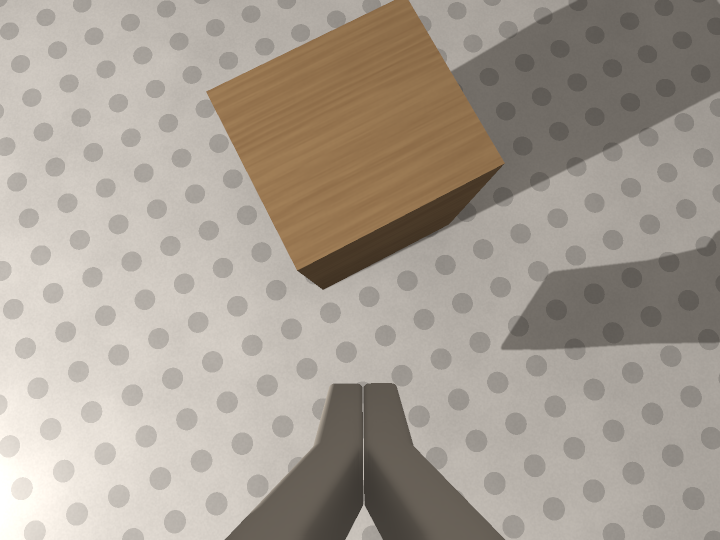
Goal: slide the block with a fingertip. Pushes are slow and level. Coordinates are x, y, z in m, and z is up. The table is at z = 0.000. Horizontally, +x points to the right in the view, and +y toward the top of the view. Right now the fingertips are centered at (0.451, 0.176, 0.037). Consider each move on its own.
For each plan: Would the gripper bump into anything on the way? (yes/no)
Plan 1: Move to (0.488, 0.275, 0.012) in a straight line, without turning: yes
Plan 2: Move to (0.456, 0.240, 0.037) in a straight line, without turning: yes
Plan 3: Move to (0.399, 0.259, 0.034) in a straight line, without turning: yes
